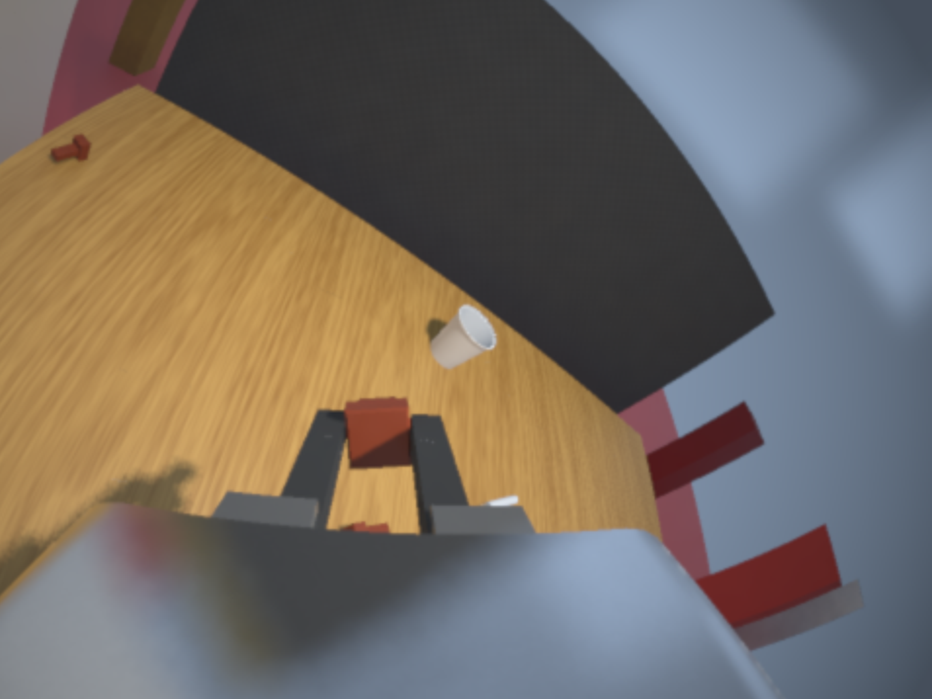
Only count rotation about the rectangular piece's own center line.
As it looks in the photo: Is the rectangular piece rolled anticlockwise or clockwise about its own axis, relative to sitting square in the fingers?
Anticlockwise
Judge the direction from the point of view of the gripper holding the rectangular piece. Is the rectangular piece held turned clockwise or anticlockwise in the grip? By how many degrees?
Anticlockwise, 6.4 deg
